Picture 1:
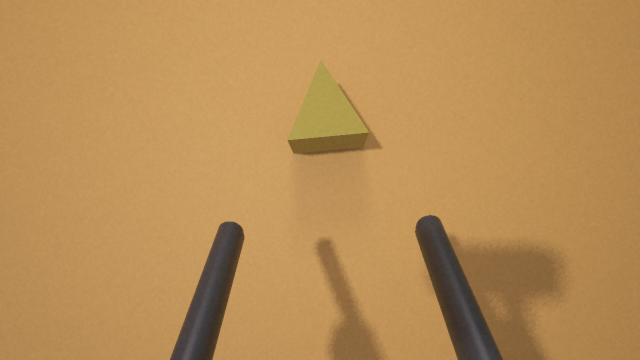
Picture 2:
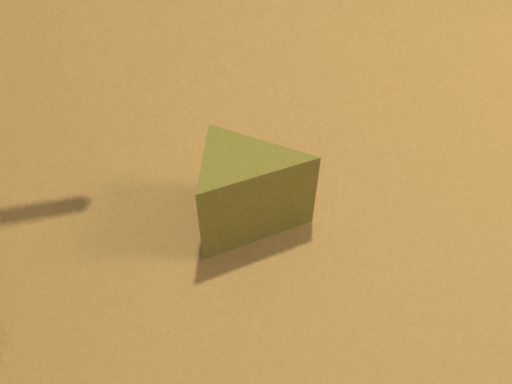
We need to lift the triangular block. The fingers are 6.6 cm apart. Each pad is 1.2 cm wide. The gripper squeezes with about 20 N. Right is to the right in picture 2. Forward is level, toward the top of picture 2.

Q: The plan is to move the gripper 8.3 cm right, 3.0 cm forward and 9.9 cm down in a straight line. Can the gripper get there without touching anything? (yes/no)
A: no
